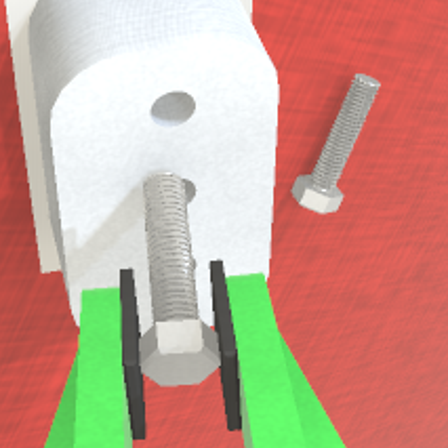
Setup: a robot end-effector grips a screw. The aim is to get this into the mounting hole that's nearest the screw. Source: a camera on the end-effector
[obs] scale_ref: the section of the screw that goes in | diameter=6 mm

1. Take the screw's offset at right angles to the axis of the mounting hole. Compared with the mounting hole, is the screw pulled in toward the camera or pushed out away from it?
Pulled in

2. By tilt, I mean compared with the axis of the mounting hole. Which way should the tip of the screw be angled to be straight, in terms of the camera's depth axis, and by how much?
Away from the camera, 4°

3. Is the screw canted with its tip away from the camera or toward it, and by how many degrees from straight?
Tip toward the camera, 4°

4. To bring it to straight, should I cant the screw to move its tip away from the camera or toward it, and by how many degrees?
Tip away from the camera, 4°

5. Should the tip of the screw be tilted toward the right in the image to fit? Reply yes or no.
no

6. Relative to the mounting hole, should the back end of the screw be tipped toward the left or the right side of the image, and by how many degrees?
Toward the right side, 10 degrees

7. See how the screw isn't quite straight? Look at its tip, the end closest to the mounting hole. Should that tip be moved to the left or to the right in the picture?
Left

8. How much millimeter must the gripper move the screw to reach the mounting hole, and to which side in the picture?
1.1 mm to the right

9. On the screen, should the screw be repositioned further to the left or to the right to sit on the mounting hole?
It should be repositioned further to the right.
